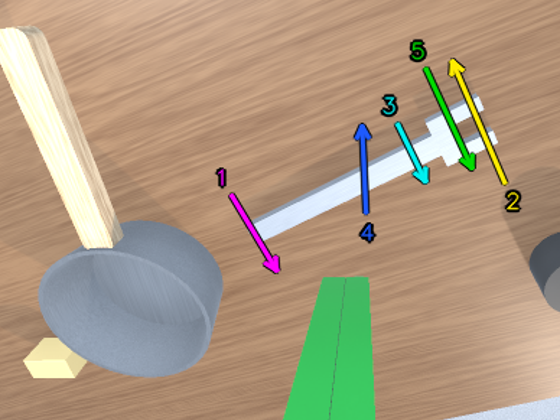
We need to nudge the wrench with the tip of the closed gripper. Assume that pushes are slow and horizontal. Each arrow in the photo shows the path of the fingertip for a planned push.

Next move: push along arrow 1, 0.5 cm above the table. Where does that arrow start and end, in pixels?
From (231, 195) to (276, 270)

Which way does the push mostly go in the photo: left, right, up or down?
down

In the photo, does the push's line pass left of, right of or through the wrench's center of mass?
Left of it

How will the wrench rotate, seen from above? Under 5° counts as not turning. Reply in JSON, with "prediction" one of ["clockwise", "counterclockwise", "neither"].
{"prediction": "counterclockwise"}
